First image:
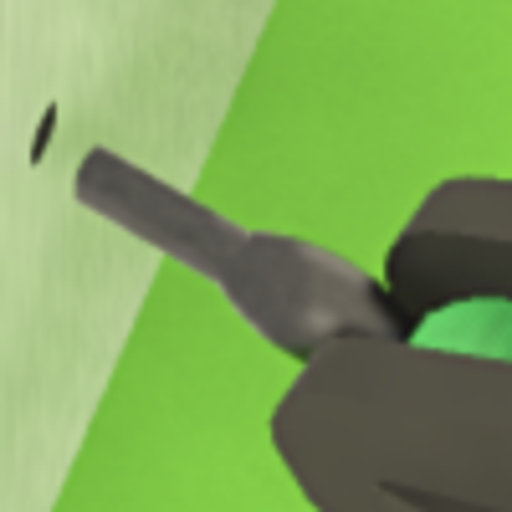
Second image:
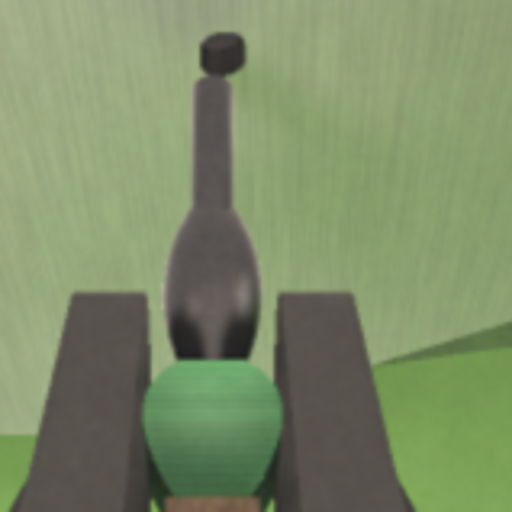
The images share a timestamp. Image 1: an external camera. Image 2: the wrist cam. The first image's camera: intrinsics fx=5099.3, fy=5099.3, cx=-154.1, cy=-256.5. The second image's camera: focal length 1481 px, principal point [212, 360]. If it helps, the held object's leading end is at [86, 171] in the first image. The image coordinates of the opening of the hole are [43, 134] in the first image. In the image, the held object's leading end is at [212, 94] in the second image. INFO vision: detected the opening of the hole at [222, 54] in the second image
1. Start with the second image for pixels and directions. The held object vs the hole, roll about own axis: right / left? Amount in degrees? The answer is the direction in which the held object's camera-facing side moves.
Right, 2 degrees
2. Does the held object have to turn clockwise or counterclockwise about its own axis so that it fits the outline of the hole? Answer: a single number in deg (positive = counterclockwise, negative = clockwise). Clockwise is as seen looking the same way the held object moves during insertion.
2
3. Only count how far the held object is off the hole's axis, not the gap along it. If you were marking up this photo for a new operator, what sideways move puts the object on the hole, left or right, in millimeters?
Right, 1 mm
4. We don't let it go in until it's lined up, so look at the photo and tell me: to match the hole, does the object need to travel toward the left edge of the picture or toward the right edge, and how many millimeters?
Toward the right edge, 1 mm
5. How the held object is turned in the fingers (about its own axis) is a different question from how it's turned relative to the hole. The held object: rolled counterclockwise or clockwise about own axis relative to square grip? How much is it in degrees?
0 degrees
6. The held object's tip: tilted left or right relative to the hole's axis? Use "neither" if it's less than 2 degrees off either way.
Right
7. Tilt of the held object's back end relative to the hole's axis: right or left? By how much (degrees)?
Left, 8 degrees
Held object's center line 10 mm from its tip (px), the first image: [222, 251]
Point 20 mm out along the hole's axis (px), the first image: [335, 260]
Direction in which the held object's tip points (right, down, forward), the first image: [-0.82, -0.46, 0.33]
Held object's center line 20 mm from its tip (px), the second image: [212, 332]
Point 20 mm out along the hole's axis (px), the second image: [261, 283]
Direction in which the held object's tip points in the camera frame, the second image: [0.00, -0.89, 0.45]
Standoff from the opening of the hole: 4 mm
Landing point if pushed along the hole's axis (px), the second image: [206, 56]
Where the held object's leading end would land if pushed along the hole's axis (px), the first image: [35, 149]
